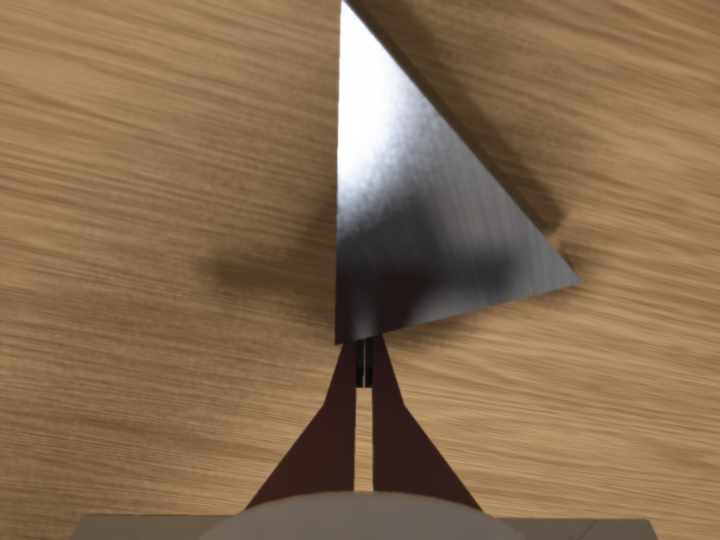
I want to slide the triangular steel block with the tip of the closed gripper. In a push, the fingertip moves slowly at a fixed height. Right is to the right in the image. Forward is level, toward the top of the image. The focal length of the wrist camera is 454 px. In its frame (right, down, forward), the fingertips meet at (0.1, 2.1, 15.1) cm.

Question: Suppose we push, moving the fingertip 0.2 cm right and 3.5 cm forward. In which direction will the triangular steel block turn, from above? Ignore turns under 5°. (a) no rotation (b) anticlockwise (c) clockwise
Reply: c

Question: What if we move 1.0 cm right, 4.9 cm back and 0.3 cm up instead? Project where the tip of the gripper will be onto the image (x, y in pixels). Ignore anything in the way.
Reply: (387, 424)

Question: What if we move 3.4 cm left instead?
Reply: (263, 331)

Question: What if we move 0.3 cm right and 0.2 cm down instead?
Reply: (372, 327)

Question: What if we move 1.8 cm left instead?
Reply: (309, 331)
